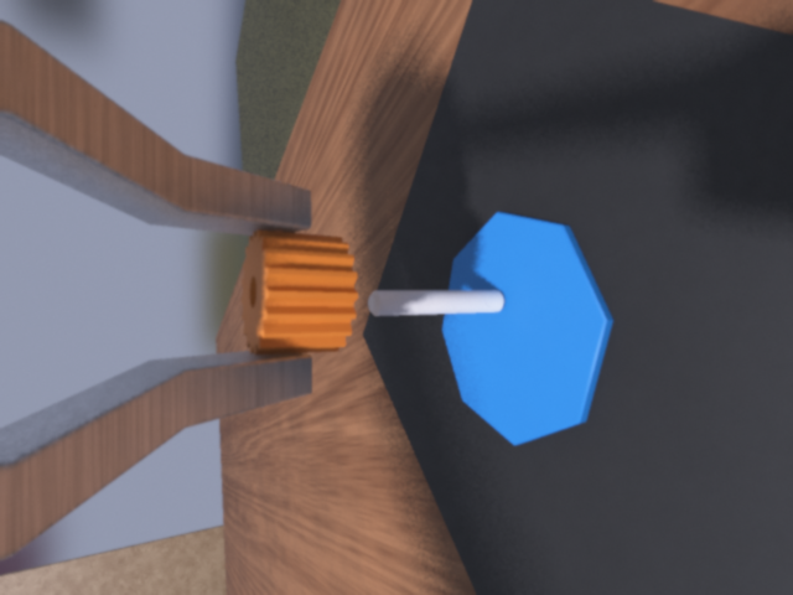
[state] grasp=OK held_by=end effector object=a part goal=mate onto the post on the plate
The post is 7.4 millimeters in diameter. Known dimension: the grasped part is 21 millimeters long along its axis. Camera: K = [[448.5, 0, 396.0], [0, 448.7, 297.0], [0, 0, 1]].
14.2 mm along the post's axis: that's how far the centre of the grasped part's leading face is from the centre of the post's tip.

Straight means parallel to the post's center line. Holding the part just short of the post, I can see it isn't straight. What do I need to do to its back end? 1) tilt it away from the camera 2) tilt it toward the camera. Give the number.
1
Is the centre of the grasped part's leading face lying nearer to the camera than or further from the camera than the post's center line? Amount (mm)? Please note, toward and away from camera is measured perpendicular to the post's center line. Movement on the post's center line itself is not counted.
8.2 mm nearer
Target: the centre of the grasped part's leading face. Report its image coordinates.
(334, 294)
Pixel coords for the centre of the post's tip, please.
(371, 303)
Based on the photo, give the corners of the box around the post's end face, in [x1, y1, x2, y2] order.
[368, 295, 374, 311]
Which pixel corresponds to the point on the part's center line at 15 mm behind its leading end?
(277, 292)
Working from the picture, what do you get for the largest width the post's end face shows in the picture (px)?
17
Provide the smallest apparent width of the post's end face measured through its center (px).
7
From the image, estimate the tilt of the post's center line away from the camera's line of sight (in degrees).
66.2
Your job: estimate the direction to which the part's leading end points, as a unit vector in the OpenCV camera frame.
[0.87, 0.02, 0.49]
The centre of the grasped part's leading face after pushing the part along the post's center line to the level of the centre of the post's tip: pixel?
(383, 293)
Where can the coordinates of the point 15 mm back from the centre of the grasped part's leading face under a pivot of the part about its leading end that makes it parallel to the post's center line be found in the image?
(276, 294)
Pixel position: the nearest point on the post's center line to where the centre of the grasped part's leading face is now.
(324, 304)
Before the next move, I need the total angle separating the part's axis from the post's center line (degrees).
2.8
